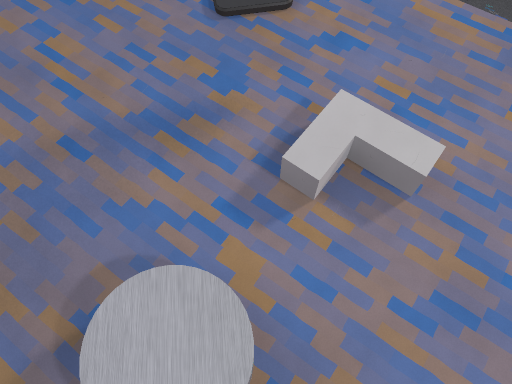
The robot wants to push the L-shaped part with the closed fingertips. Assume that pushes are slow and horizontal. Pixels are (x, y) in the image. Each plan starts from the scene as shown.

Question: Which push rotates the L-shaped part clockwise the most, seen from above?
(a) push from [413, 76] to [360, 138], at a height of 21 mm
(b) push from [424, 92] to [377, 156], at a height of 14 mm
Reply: (b)
